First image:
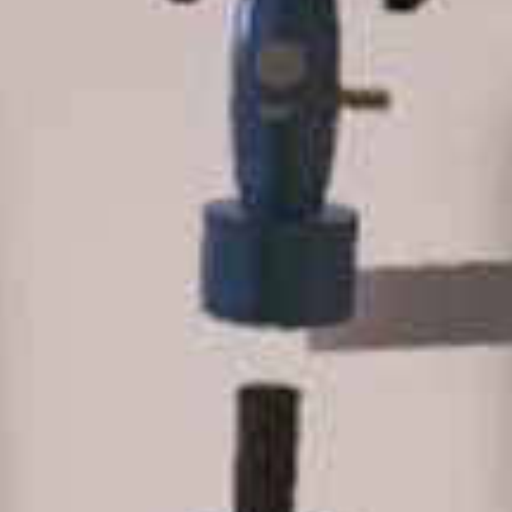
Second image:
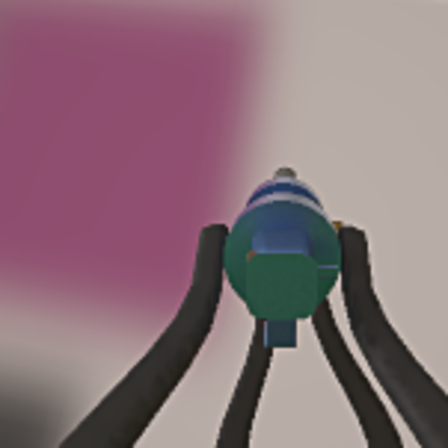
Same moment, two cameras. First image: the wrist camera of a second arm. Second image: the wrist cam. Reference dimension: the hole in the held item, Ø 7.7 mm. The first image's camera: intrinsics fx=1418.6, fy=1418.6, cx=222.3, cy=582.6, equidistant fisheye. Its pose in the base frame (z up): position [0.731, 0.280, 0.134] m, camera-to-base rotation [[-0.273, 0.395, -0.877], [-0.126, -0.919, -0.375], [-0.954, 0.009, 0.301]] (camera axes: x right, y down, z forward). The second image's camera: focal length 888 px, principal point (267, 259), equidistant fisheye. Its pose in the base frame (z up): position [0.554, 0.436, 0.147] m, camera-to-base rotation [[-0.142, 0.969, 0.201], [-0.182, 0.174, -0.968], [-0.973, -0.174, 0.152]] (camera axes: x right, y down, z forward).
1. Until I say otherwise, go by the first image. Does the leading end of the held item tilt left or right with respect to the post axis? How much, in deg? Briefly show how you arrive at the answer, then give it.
Leading end at (276, 312)
30 mm back along its center line: (287, 38)
If it were straight, that would be at (288, 38)
The difference has a component of 0.8 px left
At about 9.55 px/mm, that's 0.8 / 9.55 = 0.1 mm
Its tail end leans asin(0.1 / 30) = 0° that way
Answer: 0°
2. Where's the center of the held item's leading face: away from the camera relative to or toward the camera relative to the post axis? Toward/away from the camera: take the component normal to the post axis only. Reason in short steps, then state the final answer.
Leading end at (276, 312), post at (269, 390)
Gap along the axis ≈ 7.0 mm
Pushed straight on, it lands at (274, 372)
Its miss has a component of 17.9 px away from the camera
Scale that way ≈ 2.6 px/mm
Offset = 17.9 / 2.6 = 6.9 mm
Answer: away
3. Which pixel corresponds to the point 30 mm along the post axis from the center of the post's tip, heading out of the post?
(281, 109)
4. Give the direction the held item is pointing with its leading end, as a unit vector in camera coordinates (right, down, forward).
[-0.03, 0.91, 0.42]
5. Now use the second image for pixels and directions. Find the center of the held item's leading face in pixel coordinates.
(284, 216)
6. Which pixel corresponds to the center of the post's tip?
(284, 241)
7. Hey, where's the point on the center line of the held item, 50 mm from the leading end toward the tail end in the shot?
(282, 262)
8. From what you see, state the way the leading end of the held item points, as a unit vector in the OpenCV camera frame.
[0.02, -0.20, 0.98]
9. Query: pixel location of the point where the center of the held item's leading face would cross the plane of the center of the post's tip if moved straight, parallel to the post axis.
(284, 211)
